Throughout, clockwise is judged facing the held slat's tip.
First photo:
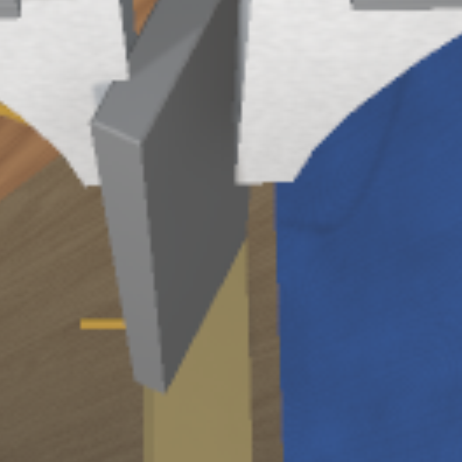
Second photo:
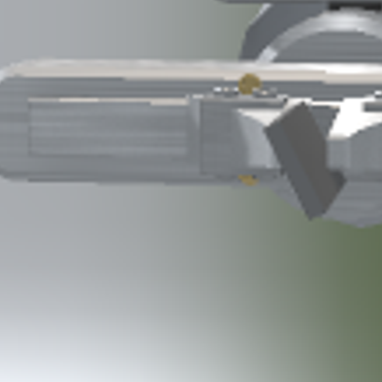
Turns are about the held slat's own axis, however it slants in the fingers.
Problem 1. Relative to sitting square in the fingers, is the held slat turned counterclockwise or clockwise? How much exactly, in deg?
counterclockwise, 28 degrees
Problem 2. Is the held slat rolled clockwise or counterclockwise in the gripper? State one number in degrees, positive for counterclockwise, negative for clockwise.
28
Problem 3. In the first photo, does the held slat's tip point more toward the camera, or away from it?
away
